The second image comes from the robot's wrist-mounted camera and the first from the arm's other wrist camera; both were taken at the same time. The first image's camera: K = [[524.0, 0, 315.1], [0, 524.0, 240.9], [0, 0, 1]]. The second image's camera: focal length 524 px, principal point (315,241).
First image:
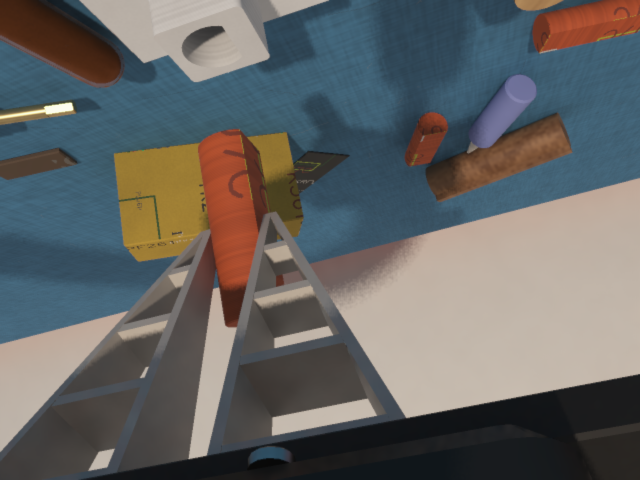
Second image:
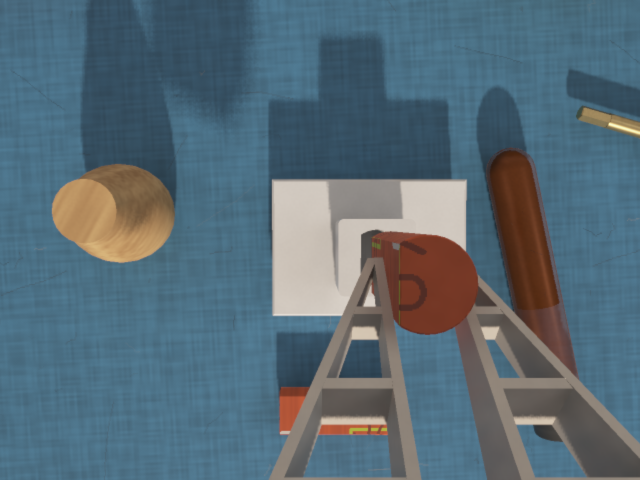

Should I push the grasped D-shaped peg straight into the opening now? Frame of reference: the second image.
Yes. It's lined up and straight, so slide it straight in.
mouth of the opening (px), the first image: (215,47)
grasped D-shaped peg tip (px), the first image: (231,145)
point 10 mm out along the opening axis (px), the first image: (221,83)
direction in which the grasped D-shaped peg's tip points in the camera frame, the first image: [-0.20, -0.95, 0.25]
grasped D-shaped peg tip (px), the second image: (390,264)
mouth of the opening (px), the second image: (377,257)
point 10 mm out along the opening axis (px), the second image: (381,260)
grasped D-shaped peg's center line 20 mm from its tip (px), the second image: (404,272)
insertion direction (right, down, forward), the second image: [0.00, -0.03, 1.00]
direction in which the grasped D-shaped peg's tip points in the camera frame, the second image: [0.00, -0.03, 1.00]
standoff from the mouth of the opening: 26.6 mm
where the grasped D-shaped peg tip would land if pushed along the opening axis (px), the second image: (377,257)
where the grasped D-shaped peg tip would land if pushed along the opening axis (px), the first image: (215,47)
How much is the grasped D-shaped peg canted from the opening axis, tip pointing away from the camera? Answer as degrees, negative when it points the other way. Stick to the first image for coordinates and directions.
0
